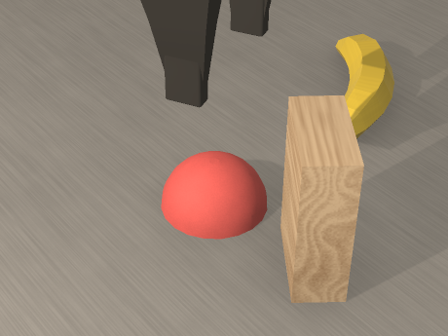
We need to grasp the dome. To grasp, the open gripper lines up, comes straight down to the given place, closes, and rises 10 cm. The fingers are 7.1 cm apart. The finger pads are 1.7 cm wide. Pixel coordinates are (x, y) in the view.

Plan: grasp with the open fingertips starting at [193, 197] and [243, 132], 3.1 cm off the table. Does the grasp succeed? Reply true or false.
false
